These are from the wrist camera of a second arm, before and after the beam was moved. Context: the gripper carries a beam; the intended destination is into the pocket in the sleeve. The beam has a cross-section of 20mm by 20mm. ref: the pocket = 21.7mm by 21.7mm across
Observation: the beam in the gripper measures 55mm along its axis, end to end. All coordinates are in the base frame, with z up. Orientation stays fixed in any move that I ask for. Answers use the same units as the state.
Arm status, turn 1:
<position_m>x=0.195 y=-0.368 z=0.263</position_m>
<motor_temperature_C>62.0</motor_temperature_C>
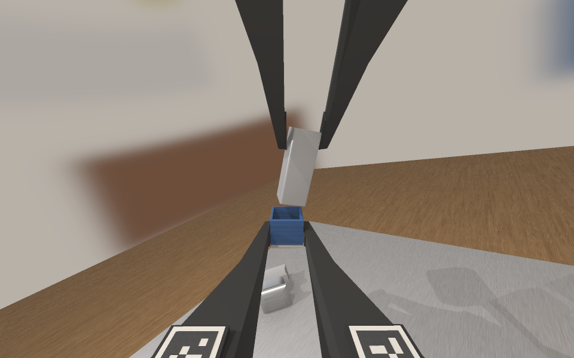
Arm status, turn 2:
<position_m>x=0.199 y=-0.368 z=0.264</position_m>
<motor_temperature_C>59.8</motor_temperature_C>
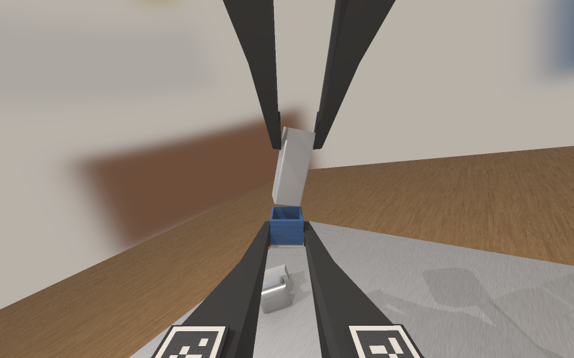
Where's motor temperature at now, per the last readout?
59.8 C
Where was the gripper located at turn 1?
x=0.195 y=-0.368 z=0.263
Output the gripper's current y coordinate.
-0.368 m
